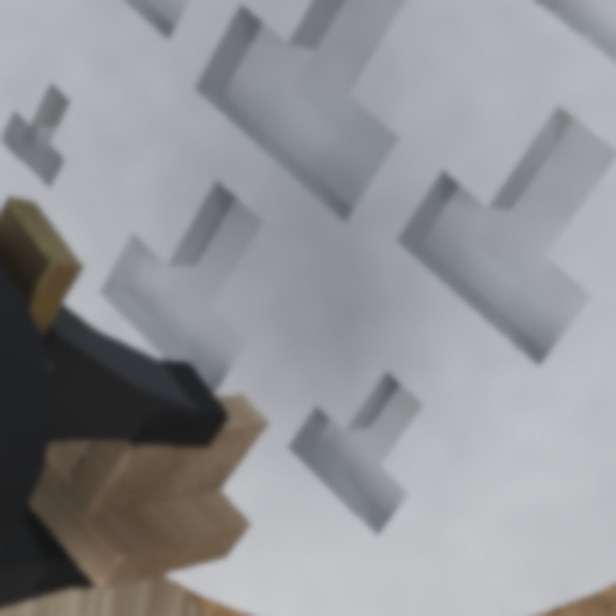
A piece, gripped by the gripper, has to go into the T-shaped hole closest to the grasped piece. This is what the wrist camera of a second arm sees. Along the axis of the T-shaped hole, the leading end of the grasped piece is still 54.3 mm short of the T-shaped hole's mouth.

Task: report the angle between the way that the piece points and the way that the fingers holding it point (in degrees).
10°

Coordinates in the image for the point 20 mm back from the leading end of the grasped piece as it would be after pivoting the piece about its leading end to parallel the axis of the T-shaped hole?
(160, 469)

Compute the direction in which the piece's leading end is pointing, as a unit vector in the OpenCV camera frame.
[0.55, -0.13, 0.83]

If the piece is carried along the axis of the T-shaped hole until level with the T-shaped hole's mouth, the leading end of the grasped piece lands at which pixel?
(359, 436)

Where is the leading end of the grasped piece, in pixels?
(222, 459)

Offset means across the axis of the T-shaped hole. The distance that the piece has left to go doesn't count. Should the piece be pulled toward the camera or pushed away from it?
pulled

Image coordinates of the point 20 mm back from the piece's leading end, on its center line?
(160, 469)

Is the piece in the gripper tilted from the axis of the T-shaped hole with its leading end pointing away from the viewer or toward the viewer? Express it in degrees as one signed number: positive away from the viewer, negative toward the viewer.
0

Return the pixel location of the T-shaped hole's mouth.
(367, 440)
